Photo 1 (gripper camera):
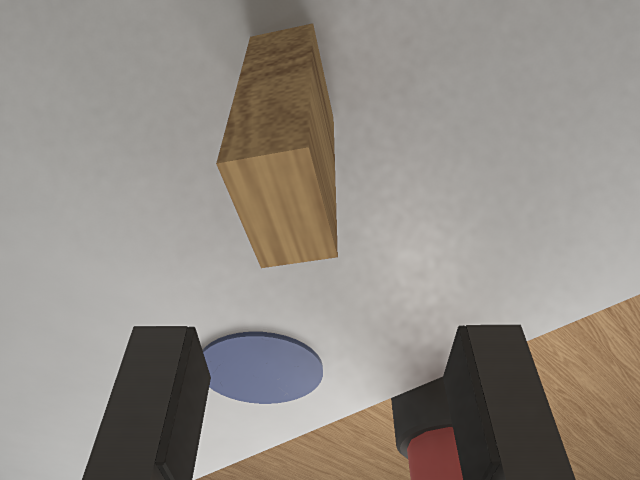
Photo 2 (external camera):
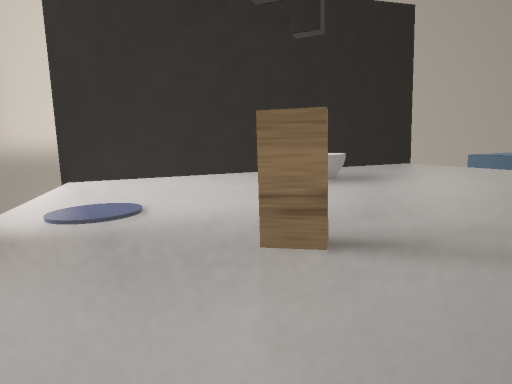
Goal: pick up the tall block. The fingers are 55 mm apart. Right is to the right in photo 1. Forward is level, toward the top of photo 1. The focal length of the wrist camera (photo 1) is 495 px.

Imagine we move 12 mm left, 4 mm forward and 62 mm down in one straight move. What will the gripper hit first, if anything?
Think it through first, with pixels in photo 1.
Path of the gripper's tip: (326, 352) to (287, 171)
Height above the table: 142 mm to 80 mm
Nothing is in the way.
Answer: Nothing
